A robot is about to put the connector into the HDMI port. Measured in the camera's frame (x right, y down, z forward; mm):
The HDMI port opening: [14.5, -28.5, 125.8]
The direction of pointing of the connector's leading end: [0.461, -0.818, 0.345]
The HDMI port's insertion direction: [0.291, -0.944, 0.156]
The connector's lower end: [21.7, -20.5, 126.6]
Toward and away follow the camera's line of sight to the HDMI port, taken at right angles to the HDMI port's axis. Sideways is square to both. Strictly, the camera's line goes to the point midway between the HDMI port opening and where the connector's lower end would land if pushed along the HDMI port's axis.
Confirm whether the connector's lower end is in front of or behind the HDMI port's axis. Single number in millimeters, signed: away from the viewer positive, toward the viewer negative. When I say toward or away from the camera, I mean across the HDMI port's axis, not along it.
2.4

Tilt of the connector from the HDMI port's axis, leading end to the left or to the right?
Right

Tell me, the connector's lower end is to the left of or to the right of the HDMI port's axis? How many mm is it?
9.0 mm right

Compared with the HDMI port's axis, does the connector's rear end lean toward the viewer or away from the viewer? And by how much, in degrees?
13 deg toward
